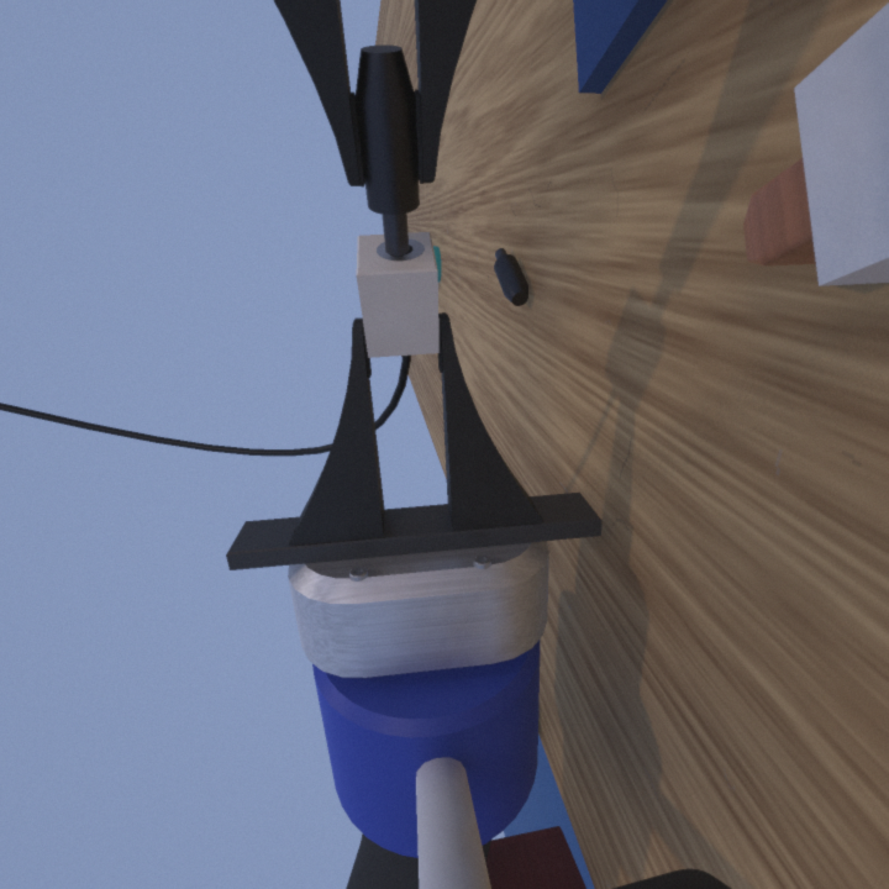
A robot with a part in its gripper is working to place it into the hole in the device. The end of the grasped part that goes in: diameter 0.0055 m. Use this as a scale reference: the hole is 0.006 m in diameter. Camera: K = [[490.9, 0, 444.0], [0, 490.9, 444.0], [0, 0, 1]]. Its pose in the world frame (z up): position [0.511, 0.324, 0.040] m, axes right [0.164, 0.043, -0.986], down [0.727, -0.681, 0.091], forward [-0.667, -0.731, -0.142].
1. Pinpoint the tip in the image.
(397, 253)
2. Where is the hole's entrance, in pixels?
(400, 249)
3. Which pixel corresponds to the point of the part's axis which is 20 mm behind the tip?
(390, 158)
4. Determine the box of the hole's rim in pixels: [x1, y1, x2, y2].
[387, 243, 413, 255]
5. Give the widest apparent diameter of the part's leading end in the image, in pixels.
16
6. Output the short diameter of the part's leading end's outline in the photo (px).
8
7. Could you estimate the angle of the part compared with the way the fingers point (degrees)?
2
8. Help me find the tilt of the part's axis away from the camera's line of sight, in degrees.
64
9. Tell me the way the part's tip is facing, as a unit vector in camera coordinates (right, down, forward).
[0.01, 0.68, 0.74]
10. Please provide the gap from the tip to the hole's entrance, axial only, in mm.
1
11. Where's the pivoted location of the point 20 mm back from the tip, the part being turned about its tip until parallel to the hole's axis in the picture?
(390, 158)
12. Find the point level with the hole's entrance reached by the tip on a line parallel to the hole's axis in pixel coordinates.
(397, 256)
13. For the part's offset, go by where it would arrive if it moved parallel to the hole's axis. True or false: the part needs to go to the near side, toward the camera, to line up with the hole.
False
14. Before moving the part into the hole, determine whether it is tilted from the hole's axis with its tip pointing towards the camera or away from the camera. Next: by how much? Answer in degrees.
0 deg
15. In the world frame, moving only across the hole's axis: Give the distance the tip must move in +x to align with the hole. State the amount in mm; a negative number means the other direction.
-3
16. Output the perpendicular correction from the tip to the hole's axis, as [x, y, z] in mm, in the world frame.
[-3.3, 0.0, -1.0]
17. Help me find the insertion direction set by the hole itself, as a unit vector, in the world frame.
[0.00, -1.00, -0.05]
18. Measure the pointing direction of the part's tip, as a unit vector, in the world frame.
[0.00, -1.00, -0.05]
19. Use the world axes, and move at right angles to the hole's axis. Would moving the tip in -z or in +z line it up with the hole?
-z
